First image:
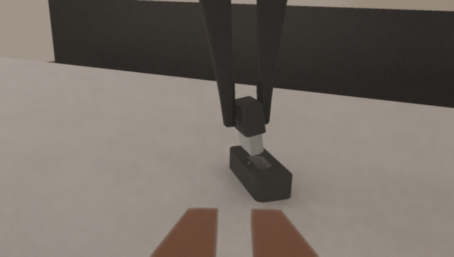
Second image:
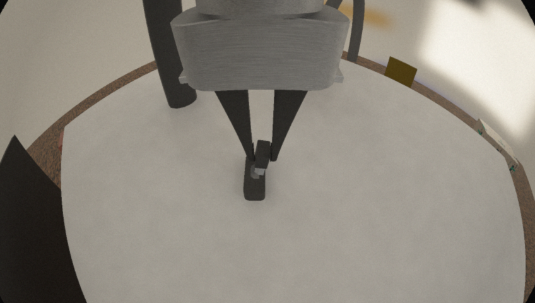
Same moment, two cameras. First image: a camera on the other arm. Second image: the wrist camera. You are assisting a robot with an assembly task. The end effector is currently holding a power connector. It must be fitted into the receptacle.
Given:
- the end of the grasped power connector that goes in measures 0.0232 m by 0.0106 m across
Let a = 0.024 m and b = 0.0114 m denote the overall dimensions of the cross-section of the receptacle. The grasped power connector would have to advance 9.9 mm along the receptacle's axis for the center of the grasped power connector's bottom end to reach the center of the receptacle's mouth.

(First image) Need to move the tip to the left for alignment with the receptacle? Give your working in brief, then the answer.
Tip at x=252, y=148, receptacle at x=259, y=161
Gap along the axis ≈ 9.9 mm
Pushed straight in, it lands at x=252, y=161
Its miss has a component of 7.8 px to the left
Scale that way ≈ 1.39 px/mm
Offset = 7.8 / 1.39 = 5.6 mm
Answer: no

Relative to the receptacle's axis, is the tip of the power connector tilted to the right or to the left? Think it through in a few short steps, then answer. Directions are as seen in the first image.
Tip at x=252, y=148
30 mm back along its center line: x=247, y=109
If it were straight, that would be at x=254, y=108
The difference has a component of 7.5 px to the left
At about 1.45 px/mm, that's 7.5 / 1.45 = 5.2 mm
Its tail end leans asin(5.2 / 30) = 10° that way, so its tip points to the right
Answer: right
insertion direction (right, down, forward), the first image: [-0.02, 0.95, 0.32]
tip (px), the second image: x=259, y=167
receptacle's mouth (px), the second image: x=255, y=171
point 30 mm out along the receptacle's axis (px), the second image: x=254, y=155
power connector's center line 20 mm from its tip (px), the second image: x=261, y=157
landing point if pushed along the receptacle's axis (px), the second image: x=259, y=172

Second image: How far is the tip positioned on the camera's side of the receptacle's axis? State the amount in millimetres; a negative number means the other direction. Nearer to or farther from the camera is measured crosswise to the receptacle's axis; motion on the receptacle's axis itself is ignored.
1.9

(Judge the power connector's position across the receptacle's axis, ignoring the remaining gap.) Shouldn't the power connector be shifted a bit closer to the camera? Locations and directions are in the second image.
No

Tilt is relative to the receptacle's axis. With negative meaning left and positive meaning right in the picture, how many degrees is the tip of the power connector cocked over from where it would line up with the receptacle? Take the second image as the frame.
-10°
